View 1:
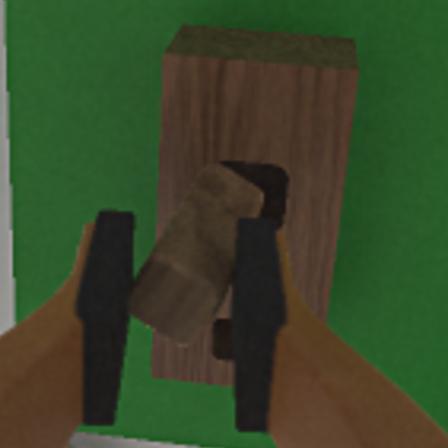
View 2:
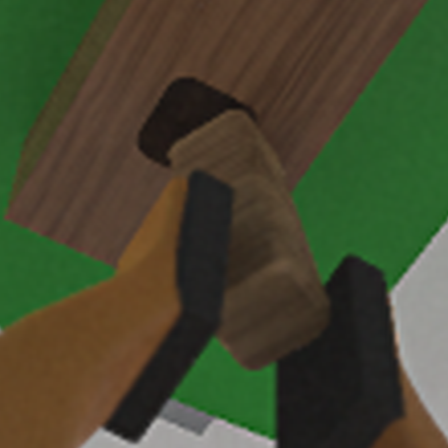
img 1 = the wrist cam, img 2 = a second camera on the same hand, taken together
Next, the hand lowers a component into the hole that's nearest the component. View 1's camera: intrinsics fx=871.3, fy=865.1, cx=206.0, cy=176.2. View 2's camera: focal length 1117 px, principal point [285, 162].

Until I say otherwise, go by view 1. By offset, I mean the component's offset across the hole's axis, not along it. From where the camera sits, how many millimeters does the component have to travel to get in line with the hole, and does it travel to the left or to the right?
4.9 mm, to the right
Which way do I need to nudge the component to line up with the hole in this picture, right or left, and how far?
Right, 4.9 mm
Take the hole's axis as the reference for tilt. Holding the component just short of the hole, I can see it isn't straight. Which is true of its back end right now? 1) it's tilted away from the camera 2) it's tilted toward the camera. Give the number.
1
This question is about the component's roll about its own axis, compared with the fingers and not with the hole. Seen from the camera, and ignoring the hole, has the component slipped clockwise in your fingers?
Yes
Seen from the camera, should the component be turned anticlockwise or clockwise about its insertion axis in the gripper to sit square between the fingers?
Anticlockwise
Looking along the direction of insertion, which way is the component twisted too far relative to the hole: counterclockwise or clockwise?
clockwise
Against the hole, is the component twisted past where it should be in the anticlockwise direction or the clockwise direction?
clockwise
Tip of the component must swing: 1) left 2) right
1
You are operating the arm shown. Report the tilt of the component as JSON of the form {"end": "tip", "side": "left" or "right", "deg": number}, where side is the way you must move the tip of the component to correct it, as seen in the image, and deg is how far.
{"end": "tip", "side": "left", "deg": 6}
